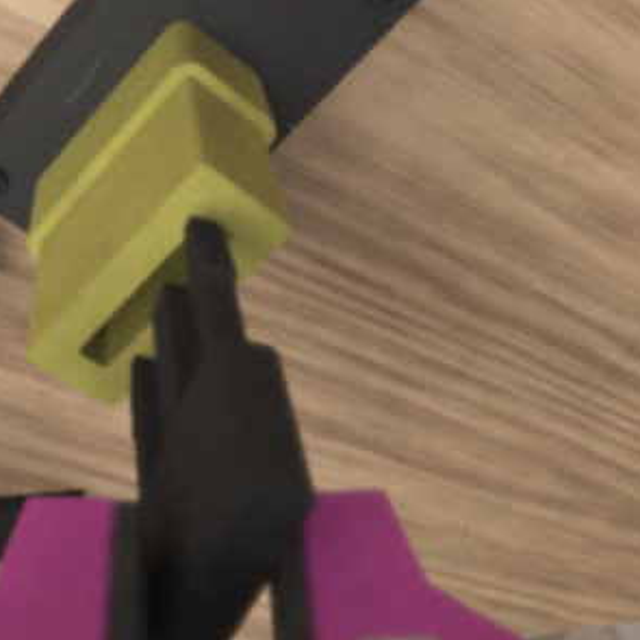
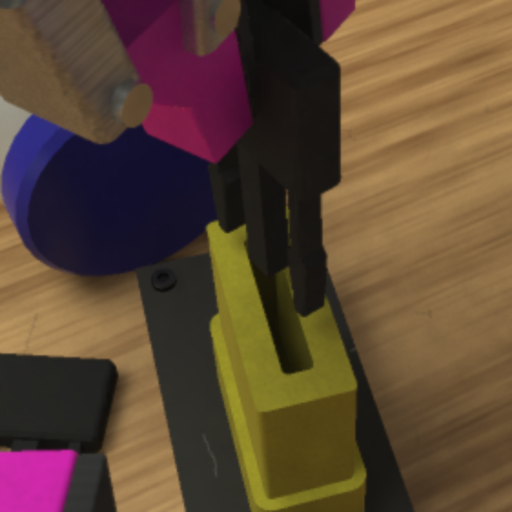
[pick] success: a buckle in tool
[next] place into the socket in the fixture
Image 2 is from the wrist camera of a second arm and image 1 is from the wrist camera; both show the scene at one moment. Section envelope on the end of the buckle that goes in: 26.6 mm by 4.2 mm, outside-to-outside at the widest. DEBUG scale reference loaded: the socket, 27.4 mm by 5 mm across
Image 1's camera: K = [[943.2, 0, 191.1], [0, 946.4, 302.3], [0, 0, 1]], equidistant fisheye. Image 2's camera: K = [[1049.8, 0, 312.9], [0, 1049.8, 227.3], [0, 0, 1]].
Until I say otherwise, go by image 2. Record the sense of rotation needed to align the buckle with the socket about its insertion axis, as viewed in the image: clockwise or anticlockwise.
clockwise
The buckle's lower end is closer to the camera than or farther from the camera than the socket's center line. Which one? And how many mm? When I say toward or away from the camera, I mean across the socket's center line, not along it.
Farther, 4 mm
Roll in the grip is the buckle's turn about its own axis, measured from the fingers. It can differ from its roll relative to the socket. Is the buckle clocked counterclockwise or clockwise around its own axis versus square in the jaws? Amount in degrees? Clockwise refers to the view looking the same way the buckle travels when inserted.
Clockwise, 21 deg
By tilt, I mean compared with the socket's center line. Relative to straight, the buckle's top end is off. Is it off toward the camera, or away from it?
away
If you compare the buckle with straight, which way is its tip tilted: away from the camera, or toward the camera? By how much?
Toward the camera, 2 degrees
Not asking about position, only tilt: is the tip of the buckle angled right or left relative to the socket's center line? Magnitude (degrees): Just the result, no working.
0 deg
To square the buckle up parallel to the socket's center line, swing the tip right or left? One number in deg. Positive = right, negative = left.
0
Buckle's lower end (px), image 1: (173, 299)
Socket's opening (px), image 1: (153, 296)
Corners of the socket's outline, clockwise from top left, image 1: (207, 214), (236, 235), (105, 369), (76, 352)
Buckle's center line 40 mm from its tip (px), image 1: (205, 543)
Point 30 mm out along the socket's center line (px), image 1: (162, 460)
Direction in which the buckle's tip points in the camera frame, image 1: [-0.09, -0.56, 0.82]
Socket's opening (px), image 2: (277, 301)
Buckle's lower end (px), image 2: (269, 263)
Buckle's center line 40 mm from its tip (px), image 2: (252, 63)
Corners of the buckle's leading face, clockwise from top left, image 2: (217, 224), (239, 213), (325, 305), (303, 318)
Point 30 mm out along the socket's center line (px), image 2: (268, 171)
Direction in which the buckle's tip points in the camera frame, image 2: [0.02, 0.67, 0.74]
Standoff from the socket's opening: 5 mm
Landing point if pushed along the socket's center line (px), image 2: (271, 282)
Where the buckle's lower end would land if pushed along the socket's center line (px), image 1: (171, 277)
